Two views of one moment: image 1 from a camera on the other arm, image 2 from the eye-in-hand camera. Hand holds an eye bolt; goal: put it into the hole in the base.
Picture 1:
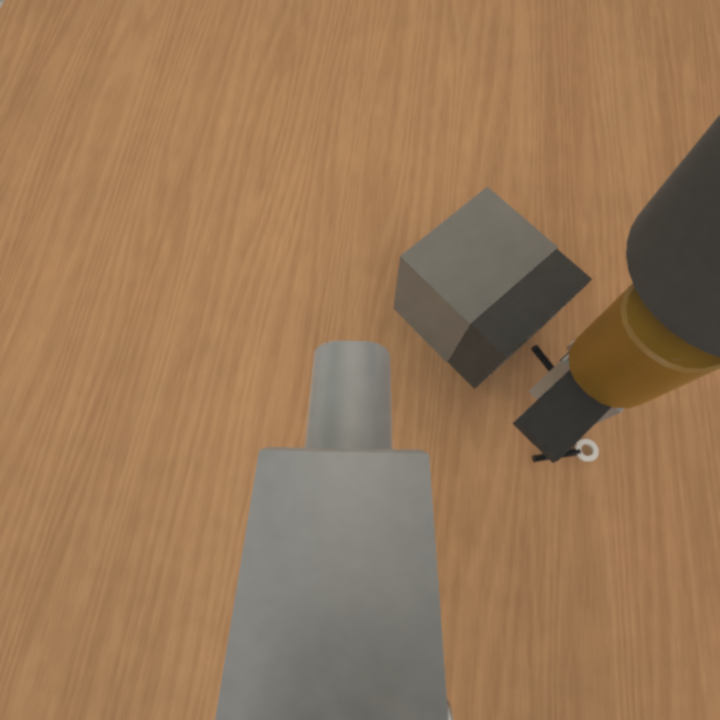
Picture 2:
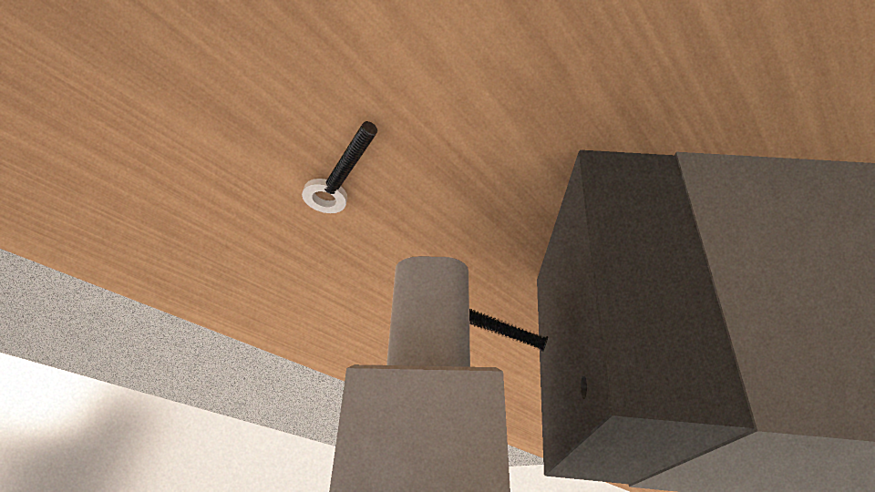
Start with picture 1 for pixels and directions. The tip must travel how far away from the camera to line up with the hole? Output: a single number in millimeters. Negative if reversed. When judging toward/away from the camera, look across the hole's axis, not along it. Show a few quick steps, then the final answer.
Picture 1: tip at [533, 347], hole at [520, 345]
Picture 2: tip at [545, 344], hole at [583, 387]
Let g be the gap along the axis, d the offset away from picture 1's camera, and s the offset downward in picture 1
s ≈ -3.8 mm
In picture 1 it looks 5.0 mm out along the axis: 1.0 g + 0.02 d = 5.0
In picture 2 it looks -8.7 mm across the axis (down is positive): -0.69 d - 0.73 s = -8.7
Solving: g = 4.7 mm, d = 16.6 mm
Answer: -16.6
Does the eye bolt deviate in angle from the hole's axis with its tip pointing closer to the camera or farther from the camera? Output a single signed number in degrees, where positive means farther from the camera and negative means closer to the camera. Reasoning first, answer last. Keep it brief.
If it were straight, the eye bolt would be seen about 90° from end-on
It's seen about 106° from end-on
Its rear end leans 106 - 90 = 16° farther from the camera, so its tip points closer to the camera
Answer: -16
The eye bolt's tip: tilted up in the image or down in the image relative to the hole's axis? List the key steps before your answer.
Tip at [533, 347]
10 mm back along its center line: [546, 362]
If it were straight, that would be at [549, 361]
The difference has a component of 2.7 px down in the image
At about 2.1 px/mm, that's 2.7 / 2.1 = 1.3 mm
Its rear end leans asin(1.3 / 10) = 7° that way, so its tip points up in the image
Answer: Up
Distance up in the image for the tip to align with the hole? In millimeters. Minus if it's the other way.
-3.8
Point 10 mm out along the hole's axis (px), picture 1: [536, 360]
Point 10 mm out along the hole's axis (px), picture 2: [531, 382]
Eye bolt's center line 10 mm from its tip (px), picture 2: [504, 329]
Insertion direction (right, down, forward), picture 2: [1.00, 0.07, -0.06]
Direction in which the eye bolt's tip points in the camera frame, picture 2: [0.92, 0.31, -0.24]
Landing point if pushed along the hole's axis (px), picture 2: [566, 346]
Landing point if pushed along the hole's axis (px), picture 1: [526, 340]
